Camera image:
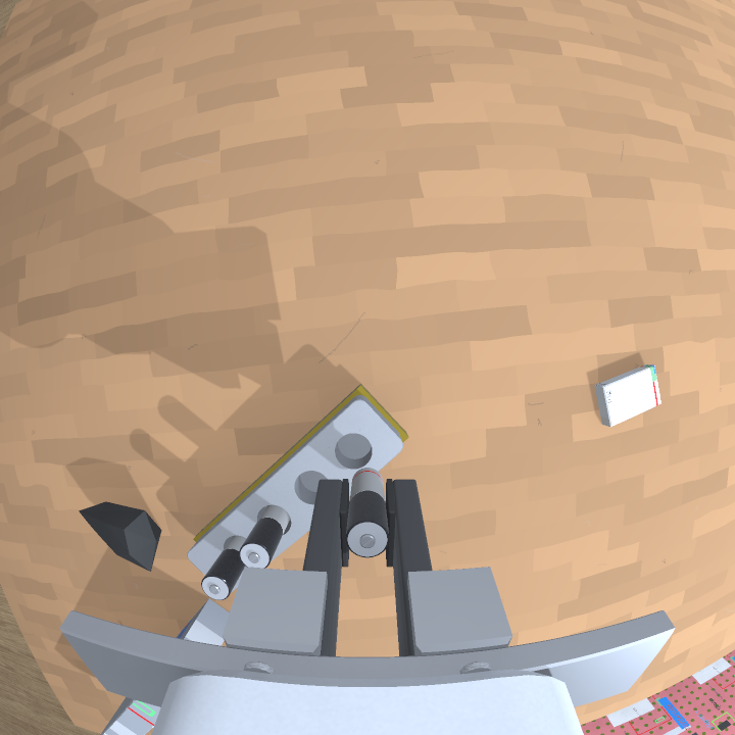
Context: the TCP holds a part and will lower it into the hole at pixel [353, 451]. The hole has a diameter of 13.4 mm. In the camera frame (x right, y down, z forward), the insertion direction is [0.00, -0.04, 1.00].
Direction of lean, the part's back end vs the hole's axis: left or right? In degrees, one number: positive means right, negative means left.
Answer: -0.1
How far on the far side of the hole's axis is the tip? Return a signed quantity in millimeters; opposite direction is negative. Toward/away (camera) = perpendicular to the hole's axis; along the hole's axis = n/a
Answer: 8.1
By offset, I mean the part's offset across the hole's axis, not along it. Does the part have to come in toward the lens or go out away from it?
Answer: in
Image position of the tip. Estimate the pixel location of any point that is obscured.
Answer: (367, 481)
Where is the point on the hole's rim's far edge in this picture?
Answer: (352, 469)
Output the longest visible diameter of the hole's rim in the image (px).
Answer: 37 px
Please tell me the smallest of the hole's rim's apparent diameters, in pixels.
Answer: 36 px
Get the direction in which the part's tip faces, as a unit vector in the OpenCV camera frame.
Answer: [0.00, -0.05, 1.00]
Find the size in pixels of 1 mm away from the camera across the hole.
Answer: 2.7
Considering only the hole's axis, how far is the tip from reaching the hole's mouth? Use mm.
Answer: Hard to tell from nearly end-on: probably 0 to 15 mm. A look from the side would help.
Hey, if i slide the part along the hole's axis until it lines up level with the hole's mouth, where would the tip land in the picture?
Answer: (367, 473)
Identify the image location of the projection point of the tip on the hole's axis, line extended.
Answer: (352, 458)
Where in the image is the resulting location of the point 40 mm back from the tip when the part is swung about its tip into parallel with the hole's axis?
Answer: (367, 530)
